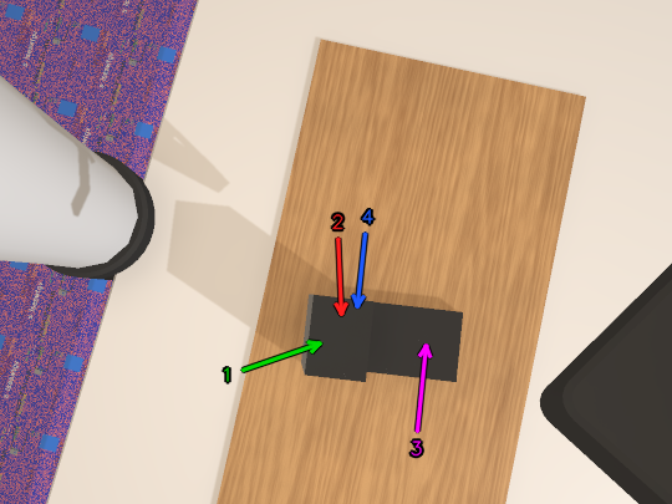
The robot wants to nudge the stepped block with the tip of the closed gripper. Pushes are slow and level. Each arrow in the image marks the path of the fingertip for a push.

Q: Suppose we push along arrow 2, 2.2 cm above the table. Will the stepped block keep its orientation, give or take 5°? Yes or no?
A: No
